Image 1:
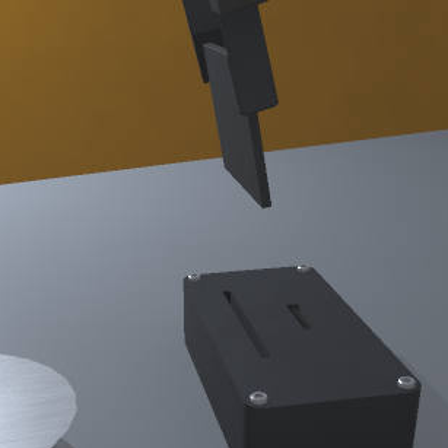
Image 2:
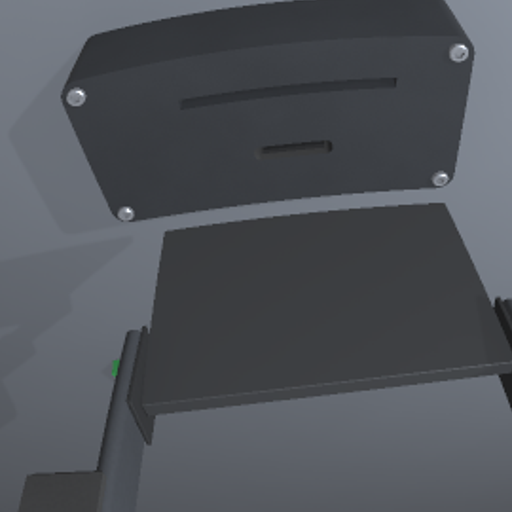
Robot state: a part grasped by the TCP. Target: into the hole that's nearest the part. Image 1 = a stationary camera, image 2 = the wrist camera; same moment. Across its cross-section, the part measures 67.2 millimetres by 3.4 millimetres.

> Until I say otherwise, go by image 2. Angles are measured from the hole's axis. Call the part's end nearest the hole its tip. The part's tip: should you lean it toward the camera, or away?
toward
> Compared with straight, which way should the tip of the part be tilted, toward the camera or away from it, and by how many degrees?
Toward the camera, 10°
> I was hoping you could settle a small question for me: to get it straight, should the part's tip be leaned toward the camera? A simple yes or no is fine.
Yes
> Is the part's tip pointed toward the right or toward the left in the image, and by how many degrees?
Toward the left, 2°
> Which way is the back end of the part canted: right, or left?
It's canted right.
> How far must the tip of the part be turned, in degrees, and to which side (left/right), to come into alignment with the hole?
2 degrees, right
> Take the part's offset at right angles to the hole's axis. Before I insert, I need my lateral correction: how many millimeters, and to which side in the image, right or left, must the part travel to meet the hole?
2 mm, left
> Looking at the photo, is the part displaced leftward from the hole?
No
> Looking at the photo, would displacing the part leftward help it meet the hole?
Yes
